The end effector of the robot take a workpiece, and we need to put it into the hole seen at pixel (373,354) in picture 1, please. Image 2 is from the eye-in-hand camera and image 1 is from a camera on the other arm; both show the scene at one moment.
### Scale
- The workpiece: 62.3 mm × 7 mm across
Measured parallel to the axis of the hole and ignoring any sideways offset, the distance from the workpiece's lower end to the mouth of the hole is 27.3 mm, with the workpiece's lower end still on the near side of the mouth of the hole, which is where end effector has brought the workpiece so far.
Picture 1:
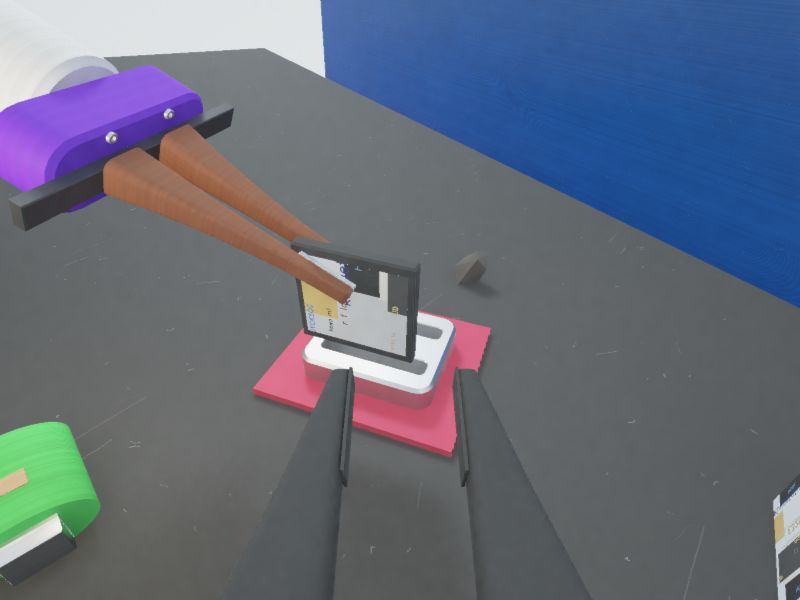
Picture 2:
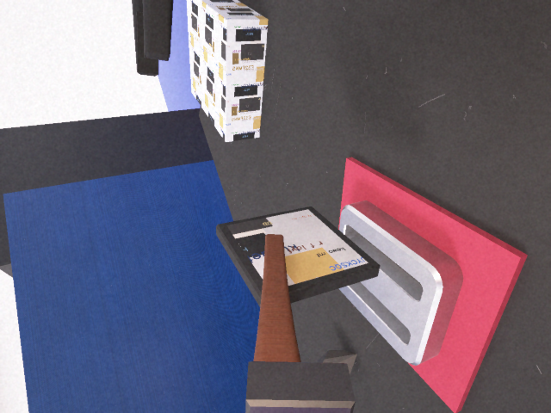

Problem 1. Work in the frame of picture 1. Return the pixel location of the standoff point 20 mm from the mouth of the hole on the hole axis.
(373, 329)

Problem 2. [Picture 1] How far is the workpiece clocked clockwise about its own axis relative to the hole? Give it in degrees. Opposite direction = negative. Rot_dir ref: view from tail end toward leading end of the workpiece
0

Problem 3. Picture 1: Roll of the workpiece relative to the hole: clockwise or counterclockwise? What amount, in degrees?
0°

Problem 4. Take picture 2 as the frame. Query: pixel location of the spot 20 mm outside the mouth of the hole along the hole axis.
(349, 268)

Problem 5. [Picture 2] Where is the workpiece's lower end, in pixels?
(341, 236)

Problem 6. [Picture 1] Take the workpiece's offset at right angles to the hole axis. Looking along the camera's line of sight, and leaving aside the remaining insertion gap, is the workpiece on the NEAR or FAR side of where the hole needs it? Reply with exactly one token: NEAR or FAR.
NEAR

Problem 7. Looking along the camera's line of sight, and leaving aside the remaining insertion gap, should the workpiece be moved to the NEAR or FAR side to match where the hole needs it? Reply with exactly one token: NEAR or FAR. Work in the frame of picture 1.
FAR

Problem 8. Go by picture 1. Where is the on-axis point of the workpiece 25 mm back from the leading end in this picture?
(356, 309)

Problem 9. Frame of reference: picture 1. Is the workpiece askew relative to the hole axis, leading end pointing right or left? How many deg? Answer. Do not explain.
1° right

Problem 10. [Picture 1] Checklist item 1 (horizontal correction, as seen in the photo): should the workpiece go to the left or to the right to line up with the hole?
Right

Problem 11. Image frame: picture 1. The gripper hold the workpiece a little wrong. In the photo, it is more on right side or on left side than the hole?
Left side

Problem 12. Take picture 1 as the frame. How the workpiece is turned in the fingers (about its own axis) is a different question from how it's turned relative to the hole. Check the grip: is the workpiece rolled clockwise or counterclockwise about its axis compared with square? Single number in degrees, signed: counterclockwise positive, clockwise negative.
0

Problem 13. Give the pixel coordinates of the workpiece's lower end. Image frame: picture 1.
(358, 345)

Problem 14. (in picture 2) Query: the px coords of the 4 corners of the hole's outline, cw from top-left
(345, 223), (423, 286), (418, 303), (343, 238)

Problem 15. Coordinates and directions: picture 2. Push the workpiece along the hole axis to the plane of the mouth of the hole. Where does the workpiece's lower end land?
(382, 225)

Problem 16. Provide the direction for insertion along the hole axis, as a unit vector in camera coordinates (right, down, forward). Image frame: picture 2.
[0.90, -0.21, 0.38]

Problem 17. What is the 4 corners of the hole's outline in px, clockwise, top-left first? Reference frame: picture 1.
(328, 334), (428, 362), (422, 375), (319, 346)

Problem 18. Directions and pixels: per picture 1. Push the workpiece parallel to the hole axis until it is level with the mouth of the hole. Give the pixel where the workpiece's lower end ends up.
(359, 380)

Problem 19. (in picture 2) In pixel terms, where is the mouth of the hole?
(377, 258)

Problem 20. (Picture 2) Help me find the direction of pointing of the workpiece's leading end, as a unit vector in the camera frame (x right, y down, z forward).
[0.90, -0.17, 0.40]

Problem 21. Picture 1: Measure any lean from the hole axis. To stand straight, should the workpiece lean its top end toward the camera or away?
away

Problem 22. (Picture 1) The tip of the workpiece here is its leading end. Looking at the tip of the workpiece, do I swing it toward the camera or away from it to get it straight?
Toward

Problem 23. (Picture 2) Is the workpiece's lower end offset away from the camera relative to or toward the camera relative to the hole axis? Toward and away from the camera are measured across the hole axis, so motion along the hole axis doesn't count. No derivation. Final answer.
Toward

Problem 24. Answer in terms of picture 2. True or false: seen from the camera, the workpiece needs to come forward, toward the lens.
False

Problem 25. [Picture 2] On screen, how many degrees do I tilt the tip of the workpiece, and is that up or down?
2°, up

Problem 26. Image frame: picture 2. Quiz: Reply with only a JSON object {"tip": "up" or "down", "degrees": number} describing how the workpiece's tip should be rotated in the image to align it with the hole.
{"tip": "up", "degrees": 2}
